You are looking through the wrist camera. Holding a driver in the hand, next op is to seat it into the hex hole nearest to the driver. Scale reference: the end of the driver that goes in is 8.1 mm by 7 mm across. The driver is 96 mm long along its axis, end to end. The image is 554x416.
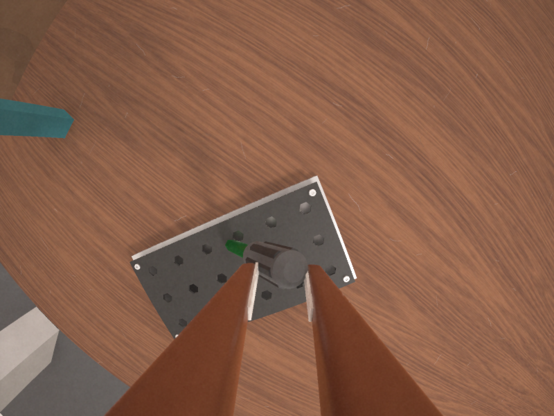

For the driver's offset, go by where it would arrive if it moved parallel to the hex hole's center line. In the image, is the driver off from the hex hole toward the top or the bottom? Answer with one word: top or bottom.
bottom
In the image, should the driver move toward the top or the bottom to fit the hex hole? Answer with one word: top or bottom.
top
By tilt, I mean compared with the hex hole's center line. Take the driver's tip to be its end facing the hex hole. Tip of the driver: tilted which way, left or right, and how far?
24.6° to the left
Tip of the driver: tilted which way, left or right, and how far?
24.6° to the left
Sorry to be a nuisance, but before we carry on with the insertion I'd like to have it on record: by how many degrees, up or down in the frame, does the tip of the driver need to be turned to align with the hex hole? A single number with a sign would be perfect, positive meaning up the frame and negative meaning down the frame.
+9.9°
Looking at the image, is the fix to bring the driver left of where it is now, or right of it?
The fix is to bring it right.
